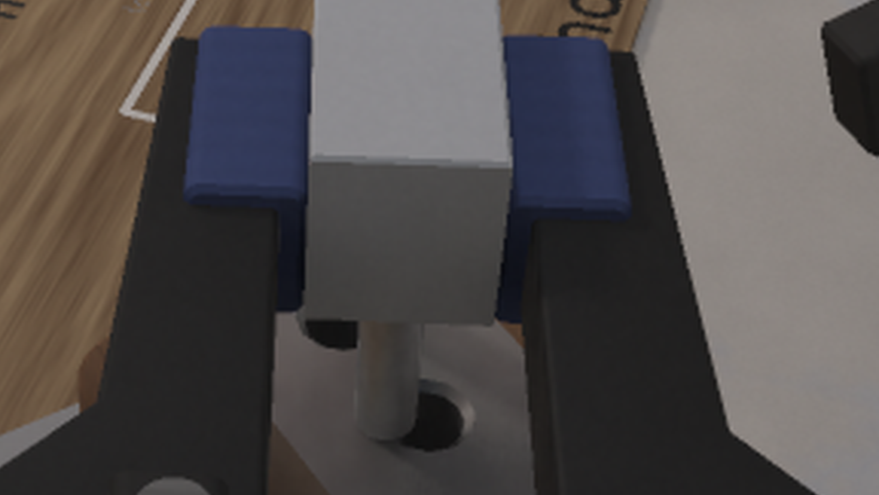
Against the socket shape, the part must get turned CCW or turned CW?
CCW
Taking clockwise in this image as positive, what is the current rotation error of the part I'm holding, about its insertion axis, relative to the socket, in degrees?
+33°
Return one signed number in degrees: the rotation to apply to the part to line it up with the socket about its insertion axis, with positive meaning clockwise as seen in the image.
-33
